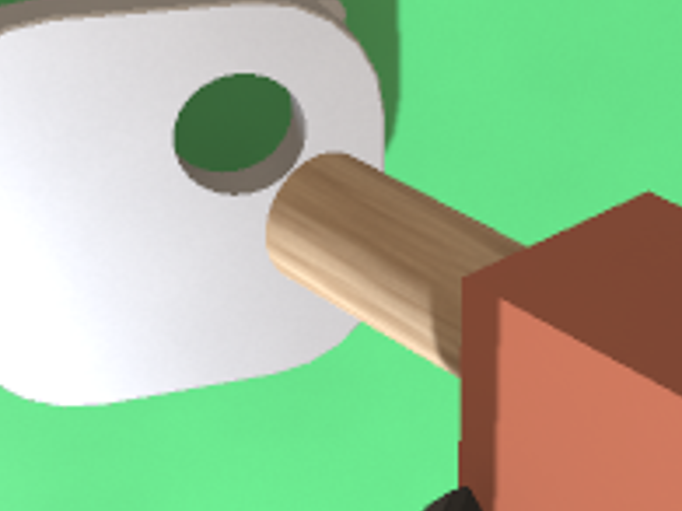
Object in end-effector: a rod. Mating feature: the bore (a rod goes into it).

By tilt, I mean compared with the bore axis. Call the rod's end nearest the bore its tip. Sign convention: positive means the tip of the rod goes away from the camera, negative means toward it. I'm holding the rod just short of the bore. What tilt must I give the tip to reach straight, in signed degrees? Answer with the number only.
10

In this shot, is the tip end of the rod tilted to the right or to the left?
It's tilted to the left.

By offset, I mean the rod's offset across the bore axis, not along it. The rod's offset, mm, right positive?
3.2 mm

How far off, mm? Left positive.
-3.2 mm
